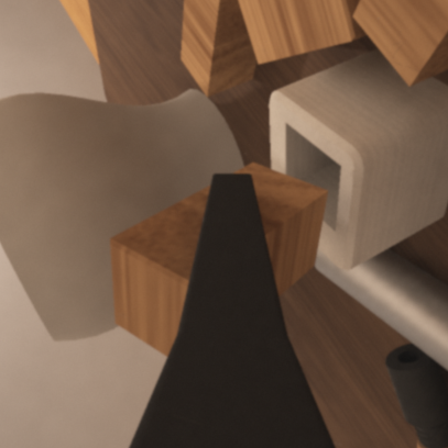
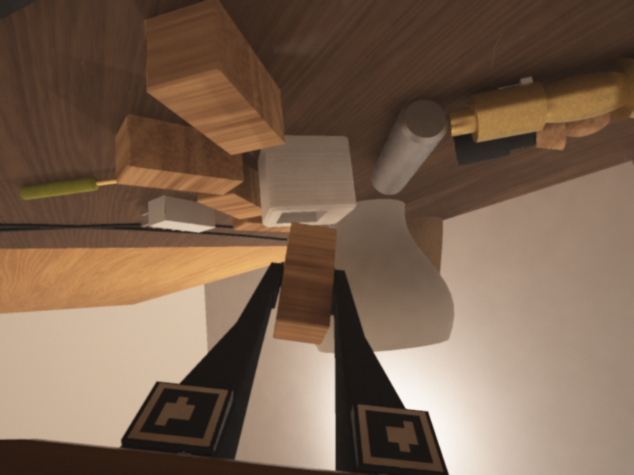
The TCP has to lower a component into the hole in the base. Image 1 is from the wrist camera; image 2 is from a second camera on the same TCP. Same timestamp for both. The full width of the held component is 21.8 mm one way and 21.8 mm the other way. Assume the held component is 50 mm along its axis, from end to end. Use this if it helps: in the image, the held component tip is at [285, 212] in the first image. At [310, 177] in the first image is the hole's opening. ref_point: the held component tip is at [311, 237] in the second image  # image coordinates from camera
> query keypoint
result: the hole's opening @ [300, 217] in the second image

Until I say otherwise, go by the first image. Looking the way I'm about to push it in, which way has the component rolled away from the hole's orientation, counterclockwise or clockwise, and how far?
Counterclockwise, 5°.
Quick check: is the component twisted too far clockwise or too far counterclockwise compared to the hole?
counterclockwise
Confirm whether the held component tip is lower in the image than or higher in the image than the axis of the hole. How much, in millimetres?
5.4 mm lower
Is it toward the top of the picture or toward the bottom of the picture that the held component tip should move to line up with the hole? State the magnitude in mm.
5.4 mm up
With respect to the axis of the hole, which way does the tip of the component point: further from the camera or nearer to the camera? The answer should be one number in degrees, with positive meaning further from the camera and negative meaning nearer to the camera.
26
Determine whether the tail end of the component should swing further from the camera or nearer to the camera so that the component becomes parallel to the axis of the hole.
further
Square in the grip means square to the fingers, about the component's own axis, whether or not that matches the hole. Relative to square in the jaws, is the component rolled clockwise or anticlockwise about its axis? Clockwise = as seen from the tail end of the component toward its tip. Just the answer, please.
clockwise
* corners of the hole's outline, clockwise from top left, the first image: [285, 122], [341, 166], [335, 232], [285, 186]
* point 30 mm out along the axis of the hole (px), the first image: [213, 224]
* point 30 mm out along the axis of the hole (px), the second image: [306, 276]
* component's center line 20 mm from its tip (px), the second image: [306, 272]
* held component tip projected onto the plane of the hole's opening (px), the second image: [308, 215]
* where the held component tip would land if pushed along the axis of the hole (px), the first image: [320, 195]
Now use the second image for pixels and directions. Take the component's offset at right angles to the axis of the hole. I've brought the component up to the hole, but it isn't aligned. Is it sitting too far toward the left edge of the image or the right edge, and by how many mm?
The right edge, 4.1 mm
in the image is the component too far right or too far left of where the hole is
too far right
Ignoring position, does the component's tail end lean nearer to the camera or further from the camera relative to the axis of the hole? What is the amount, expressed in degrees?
24 degrees nearer
